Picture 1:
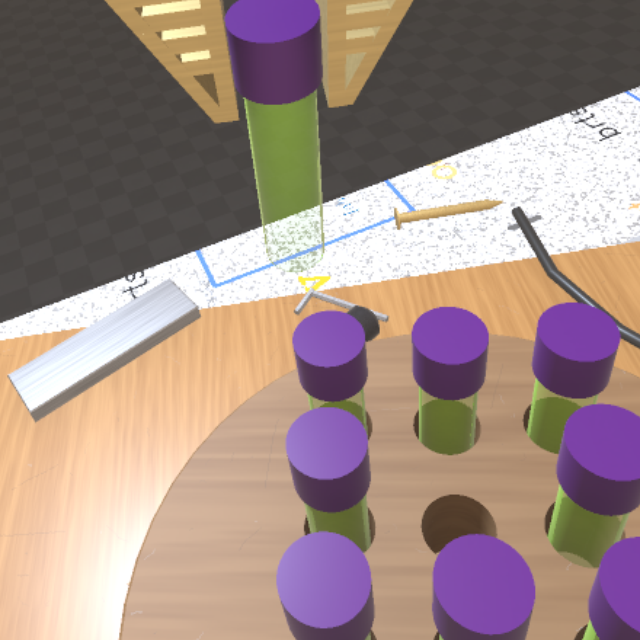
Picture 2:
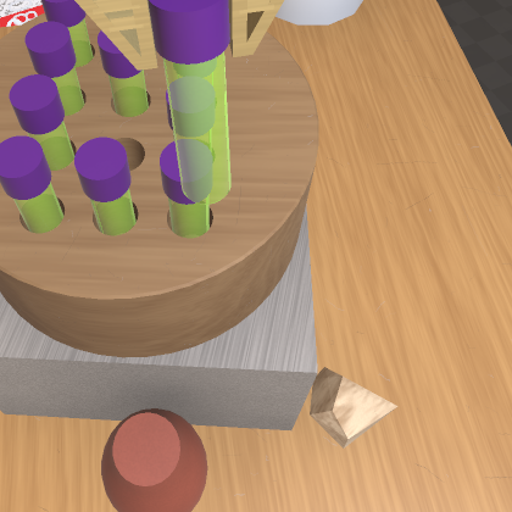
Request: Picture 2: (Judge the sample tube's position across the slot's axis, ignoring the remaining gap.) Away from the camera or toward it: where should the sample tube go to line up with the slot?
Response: Away from it
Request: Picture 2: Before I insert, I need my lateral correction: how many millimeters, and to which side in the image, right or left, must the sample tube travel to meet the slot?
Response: 20.3 mm, left
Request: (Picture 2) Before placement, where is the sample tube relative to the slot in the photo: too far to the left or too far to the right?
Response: It's too far to the right.
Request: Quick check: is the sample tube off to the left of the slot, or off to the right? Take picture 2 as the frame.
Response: It's off to the right.
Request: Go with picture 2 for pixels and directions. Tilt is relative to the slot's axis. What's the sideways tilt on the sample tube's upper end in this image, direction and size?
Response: Left, 2°
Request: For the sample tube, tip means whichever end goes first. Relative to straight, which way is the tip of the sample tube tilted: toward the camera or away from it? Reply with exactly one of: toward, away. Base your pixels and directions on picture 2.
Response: toward
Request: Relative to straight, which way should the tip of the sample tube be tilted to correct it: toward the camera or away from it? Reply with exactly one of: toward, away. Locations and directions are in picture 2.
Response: away
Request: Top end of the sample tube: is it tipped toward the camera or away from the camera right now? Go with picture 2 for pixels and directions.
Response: away
